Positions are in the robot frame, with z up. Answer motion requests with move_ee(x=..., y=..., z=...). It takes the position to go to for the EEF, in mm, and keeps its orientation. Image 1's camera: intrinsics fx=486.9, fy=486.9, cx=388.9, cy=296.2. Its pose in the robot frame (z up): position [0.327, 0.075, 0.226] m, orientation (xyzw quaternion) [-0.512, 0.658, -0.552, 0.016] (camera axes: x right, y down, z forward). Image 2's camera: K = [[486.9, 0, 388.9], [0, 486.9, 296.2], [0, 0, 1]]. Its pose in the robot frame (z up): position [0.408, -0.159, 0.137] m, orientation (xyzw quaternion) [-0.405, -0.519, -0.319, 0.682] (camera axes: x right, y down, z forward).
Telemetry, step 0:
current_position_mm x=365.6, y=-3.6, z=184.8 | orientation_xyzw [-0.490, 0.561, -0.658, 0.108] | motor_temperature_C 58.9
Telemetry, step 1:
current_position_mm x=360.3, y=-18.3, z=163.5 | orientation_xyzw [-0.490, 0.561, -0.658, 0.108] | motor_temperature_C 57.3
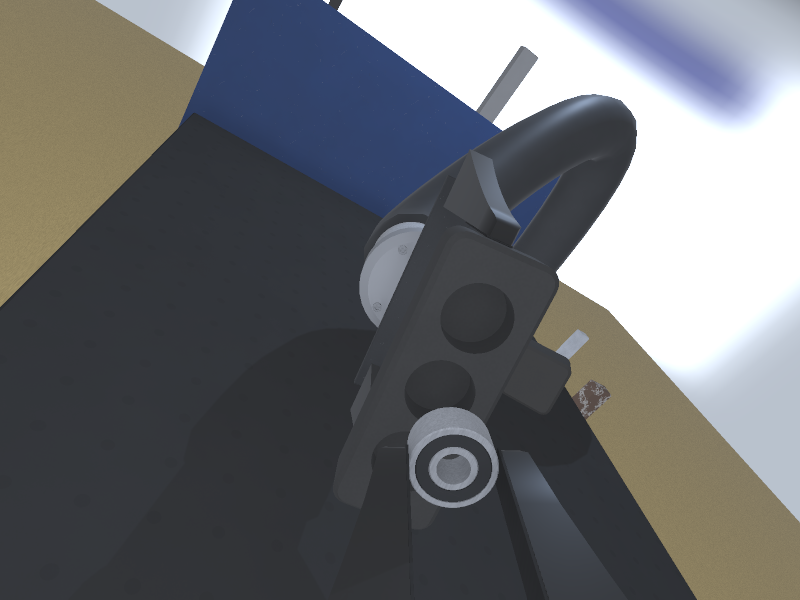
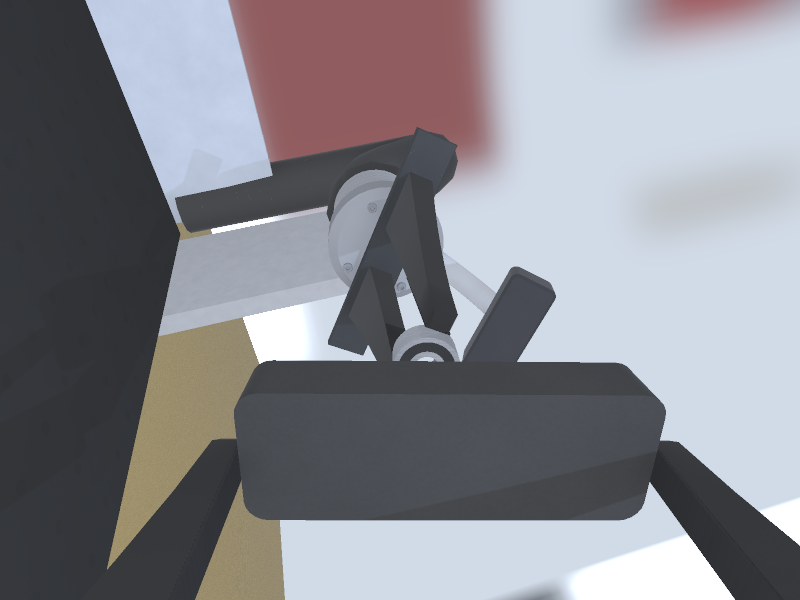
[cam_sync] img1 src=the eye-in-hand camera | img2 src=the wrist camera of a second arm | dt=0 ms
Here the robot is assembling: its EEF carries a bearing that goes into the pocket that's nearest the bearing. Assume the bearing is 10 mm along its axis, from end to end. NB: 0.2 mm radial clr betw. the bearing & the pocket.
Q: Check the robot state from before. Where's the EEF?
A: x=360.3, y=-18.3, z=163.5

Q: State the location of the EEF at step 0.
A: x=365.6, y=-3.6, z=184.8

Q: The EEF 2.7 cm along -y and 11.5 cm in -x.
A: move_ee(x=245.3, y=-45.3, z=163.5)
